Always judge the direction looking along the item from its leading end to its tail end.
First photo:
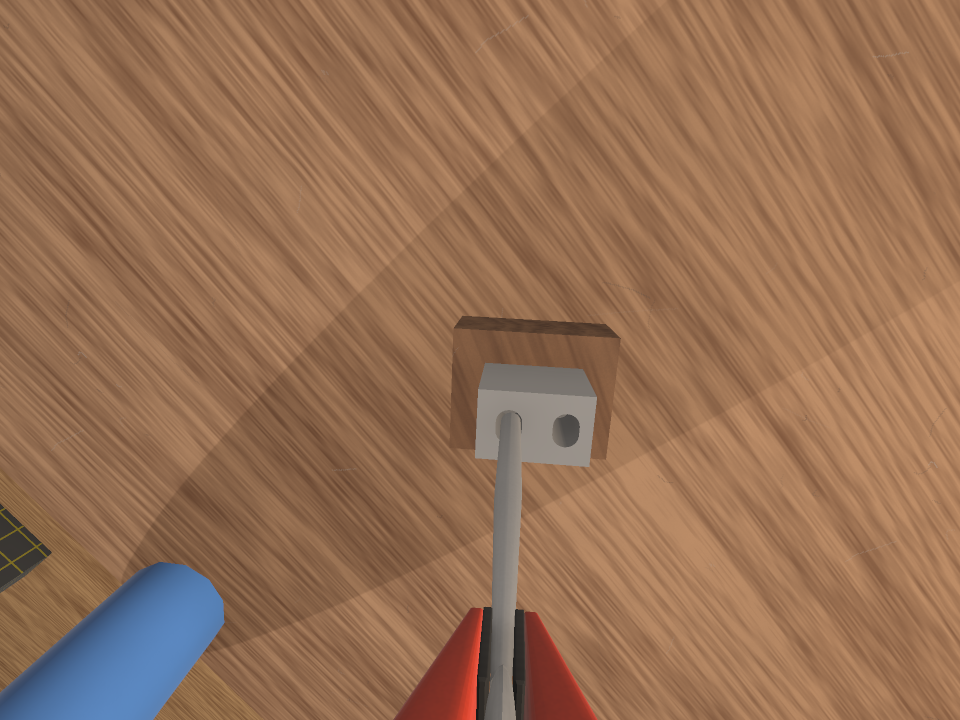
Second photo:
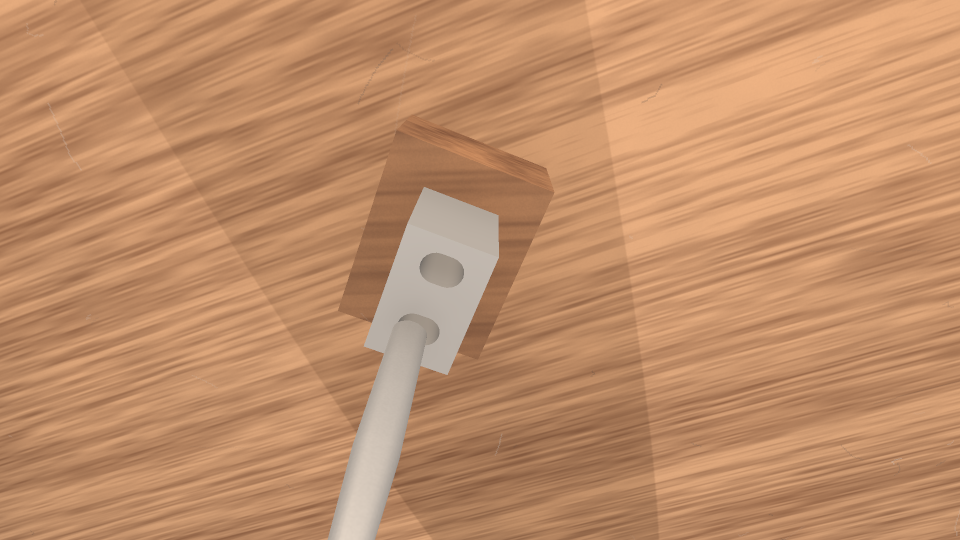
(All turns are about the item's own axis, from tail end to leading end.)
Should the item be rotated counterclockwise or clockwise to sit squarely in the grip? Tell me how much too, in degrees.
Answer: Clockwise, 1 degree
